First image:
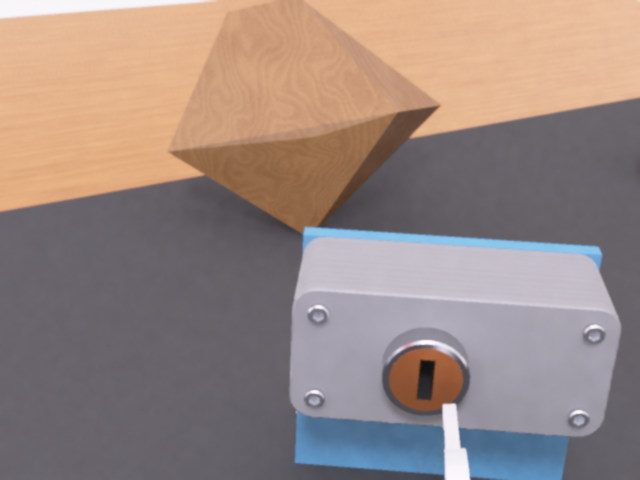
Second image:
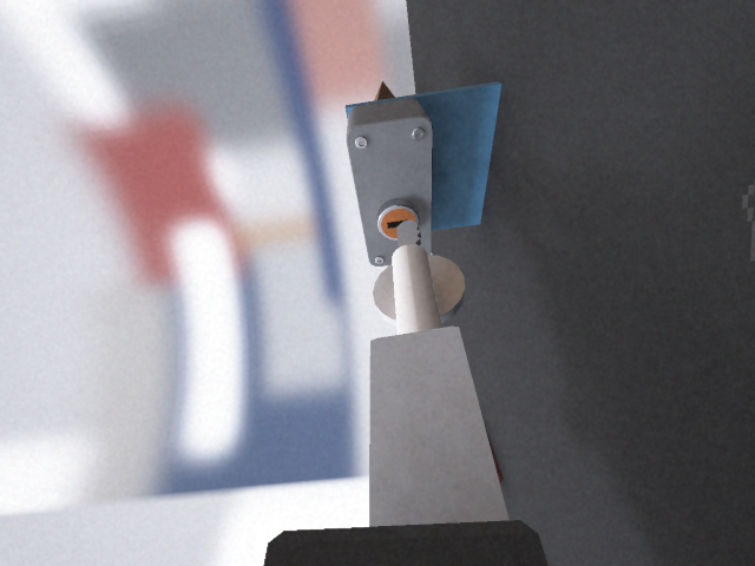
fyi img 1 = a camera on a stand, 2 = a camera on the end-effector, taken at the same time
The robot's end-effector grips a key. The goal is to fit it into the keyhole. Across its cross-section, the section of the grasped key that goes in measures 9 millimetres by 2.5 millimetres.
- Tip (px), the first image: [449, 415]
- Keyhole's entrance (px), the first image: [425, 380]
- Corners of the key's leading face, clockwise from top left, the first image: [442, 410], [455, 409], [455, 421], [443, 421]
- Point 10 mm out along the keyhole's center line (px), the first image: [427, 408]
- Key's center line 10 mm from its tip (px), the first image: [451, 444]
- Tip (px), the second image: [407, 223]
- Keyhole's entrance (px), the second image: [398, 224]
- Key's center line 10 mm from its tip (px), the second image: [410, 238]
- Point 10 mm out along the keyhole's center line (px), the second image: [401, 237]
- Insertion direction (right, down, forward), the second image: [-0.05, -0.70, 0.71]
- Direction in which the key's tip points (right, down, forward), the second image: [-0.01, -0.71, 0.71]
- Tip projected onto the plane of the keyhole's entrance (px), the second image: [405, 213]
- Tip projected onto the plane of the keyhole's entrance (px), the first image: [447, 395]
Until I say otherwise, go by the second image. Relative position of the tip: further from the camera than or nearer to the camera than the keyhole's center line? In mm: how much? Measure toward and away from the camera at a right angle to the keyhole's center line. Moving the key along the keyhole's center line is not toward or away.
4 mm nearer
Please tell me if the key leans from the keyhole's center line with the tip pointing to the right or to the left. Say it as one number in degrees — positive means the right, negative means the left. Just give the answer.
2
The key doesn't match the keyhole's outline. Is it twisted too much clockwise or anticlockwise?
anticlockwise
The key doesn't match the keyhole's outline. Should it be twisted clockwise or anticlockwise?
clockwise
